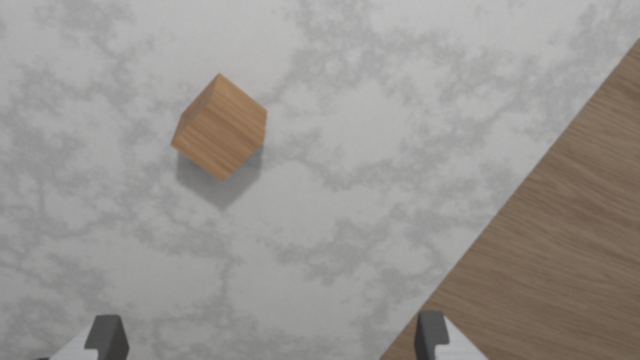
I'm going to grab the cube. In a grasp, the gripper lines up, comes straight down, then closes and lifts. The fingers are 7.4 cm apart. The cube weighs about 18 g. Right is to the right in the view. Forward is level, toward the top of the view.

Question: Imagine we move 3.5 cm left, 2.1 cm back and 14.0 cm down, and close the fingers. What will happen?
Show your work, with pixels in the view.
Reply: Open fingertips: [138, 130] and [292, 129]
Their height above the table: 1.8 cm
Way in: clear.
The fingers overlap it by 1.3 cm from their tips.
Width at the pads: 4.2 cm
Once gripped, the pads press on it head-on.
Weight: about 18 g
Center of mass: [220, 127], 0.1 cm horizontally from the middle of where it's gripped
The pads can hold that.
Answer: It's held firmly, and lifts cleanly.

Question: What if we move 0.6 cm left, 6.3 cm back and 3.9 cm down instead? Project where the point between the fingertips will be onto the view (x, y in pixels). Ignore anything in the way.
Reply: [269, 359]

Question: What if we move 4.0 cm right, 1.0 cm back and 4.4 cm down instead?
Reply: [399, 241]

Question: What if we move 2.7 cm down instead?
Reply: [276, 258]

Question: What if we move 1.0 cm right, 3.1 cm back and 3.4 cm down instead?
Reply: [311, 310]

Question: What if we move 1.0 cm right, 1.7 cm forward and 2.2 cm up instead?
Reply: [308, 358]

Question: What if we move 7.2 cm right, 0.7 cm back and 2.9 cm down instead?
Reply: [512, 266]

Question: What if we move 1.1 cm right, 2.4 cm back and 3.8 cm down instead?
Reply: [313, 286]
